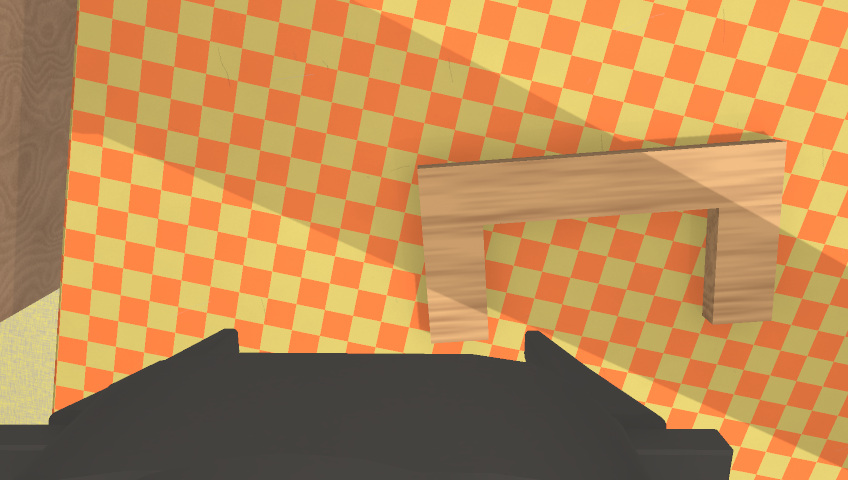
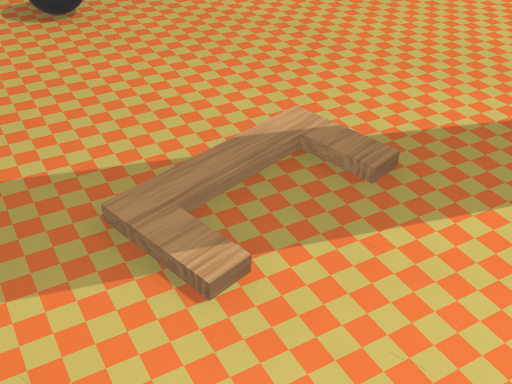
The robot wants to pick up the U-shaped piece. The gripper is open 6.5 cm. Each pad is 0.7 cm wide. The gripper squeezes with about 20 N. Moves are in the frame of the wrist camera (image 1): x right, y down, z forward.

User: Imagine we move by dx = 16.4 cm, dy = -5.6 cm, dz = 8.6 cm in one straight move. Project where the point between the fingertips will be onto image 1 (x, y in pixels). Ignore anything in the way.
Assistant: [839, 152]

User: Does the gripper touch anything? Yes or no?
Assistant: No
